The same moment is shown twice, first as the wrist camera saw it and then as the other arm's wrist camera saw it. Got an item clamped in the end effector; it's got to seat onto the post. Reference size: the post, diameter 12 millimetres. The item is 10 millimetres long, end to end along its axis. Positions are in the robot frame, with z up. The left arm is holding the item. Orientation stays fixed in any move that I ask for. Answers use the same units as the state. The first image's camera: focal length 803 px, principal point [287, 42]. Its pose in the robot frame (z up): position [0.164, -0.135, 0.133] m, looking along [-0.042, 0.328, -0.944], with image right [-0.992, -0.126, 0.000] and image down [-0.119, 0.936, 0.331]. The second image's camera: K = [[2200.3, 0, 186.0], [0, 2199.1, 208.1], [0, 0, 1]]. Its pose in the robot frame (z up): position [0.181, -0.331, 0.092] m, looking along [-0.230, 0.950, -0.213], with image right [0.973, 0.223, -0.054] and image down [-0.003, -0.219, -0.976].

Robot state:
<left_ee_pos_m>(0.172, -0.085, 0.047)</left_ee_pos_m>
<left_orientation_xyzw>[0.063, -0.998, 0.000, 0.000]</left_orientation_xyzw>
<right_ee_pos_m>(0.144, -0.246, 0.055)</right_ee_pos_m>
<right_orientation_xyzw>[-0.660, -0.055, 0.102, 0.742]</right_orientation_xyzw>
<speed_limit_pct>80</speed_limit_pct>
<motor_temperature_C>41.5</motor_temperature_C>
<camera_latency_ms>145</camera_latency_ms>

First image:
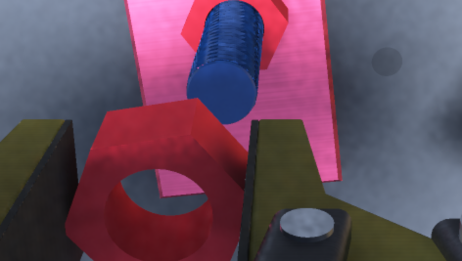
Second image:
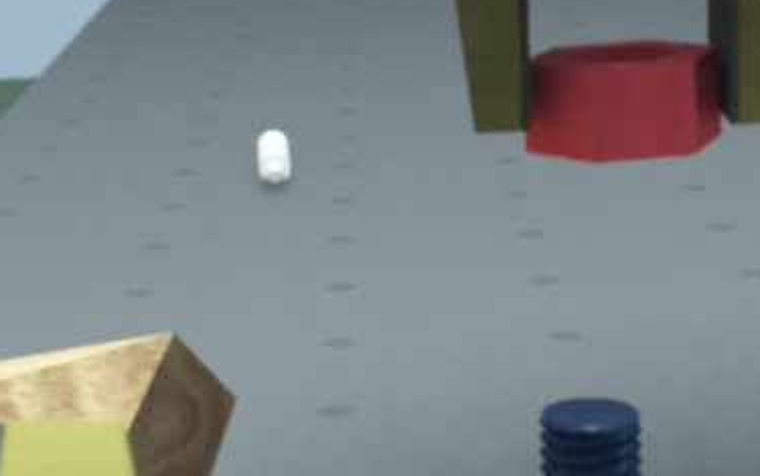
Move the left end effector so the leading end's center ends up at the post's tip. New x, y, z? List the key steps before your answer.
Now at (0.172, -0.085, 0.047)
Move by (-0.004, 0.002, -0.032)
x: 0.172 - 0.004 = 0.168
y: -0.085 + 0.002 = -0.083
z: 0.047 - 0.032 = 0.015
So: (0.168, -0.083, 0.015)
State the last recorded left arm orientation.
[0.063, -0.998, 0.000, 0.000]
